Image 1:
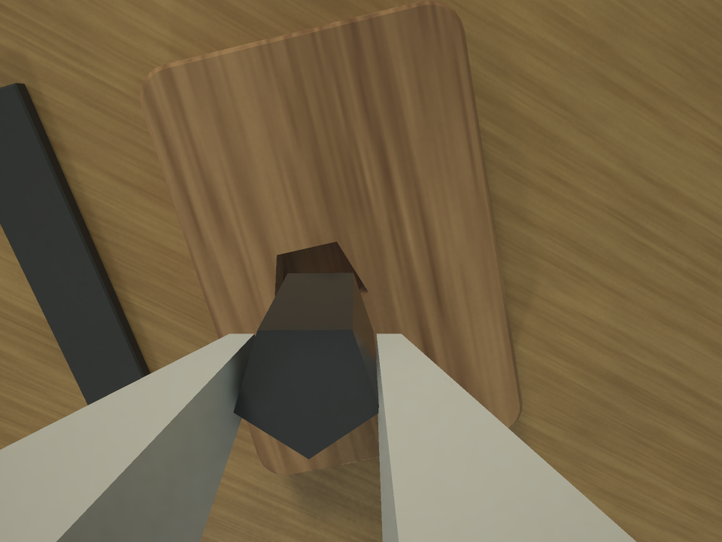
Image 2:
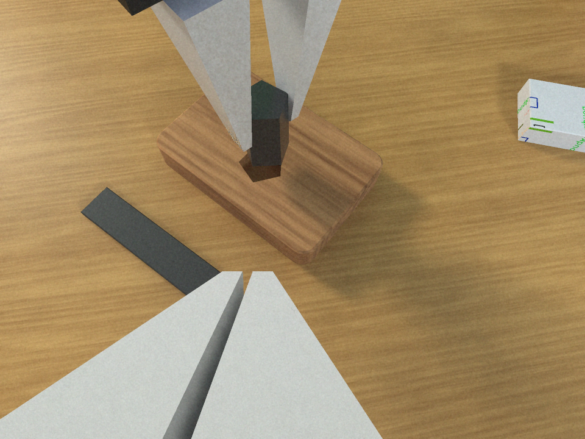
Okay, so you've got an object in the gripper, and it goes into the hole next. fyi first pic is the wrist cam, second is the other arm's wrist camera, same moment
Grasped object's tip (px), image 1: (321, 316)
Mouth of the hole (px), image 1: (317, 287)
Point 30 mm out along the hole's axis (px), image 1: (307, 329)
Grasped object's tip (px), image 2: (266, 149)
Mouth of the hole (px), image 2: (262, 163)
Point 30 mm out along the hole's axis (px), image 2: (260, 133)
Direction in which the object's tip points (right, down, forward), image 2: [0.01, 0.43, 0.90]
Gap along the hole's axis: 15.8 mm
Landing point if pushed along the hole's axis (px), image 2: (267, 163)
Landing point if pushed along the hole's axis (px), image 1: (325, 295)

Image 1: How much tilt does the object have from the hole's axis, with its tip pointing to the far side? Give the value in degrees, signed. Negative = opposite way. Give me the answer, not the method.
2.4

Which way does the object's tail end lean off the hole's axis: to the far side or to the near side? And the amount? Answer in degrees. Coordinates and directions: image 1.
Near side, 2.4 degrees

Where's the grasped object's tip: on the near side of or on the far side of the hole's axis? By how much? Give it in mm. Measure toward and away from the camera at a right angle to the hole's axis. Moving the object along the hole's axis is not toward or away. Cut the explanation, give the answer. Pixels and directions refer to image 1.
Far side, 1.8 mm

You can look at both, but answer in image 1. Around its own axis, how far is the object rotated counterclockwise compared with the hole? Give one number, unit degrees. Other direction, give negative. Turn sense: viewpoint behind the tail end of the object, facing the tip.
-12.8

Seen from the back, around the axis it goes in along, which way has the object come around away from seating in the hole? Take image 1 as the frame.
Clockwise
